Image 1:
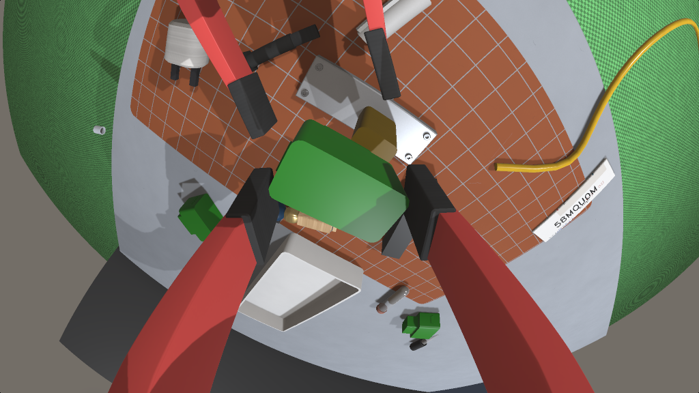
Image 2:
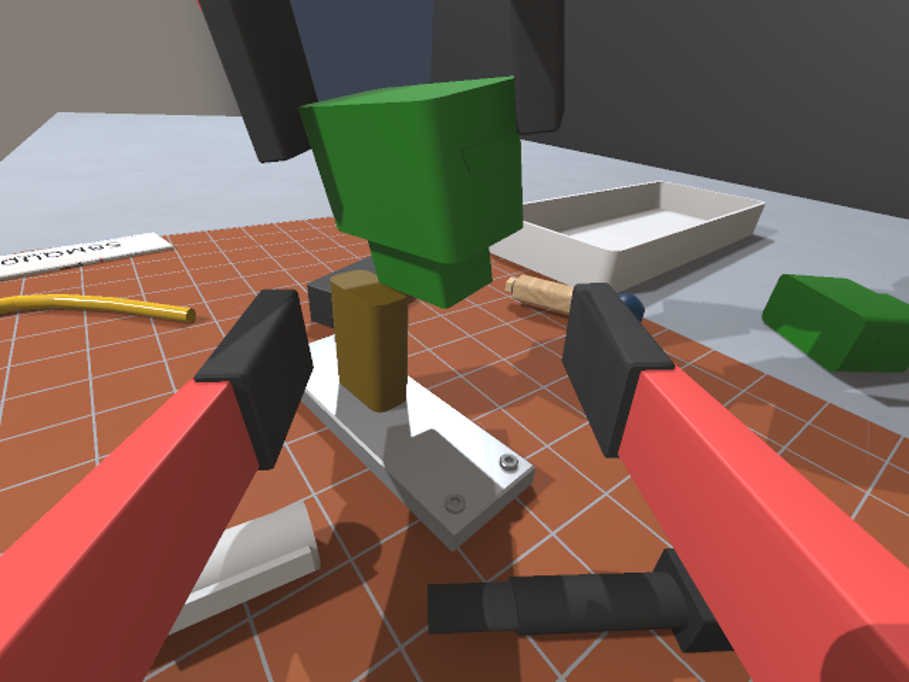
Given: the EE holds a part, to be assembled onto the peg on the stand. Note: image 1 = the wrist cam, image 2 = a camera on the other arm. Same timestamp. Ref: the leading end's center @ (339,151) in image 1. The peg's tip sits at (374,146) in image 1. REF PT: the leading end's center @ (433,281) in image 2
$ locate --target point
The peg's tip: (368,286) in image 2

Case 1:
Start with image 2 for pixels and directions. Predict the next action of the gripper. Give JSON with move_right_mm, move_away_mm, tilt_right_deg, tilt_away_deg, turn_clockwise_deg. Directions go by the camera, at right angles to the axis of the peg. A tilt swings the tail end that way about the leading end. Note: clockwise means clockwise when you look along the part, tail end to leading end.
{"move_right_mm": -18.6, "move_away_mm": 3.4, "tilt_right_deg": 12, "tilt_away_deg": 2, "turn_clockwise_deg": 0}
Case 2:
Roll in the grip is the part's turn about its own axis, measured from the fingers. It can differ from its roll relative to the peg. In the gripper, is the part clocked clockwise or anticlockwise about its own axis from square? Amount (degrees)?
Clockwise, 32 degrees
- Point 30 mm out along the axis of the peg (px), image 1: (370,176)
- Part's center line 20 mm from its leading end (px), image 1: (339,167)
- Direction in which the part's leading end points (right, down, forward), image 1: [-0.04, -0.53, 0.85]
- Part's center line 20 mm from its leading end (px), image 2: (420,212)
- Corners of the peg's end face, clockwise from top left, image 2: (324,277), (363,268), (414,295), (374,308)
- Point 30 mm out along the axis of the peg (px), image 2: (364,177)
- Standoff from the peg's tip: 3.2 mm
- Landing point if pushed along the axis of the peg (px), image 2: (433,292)
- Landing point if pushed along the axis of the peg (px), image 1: (340,149)
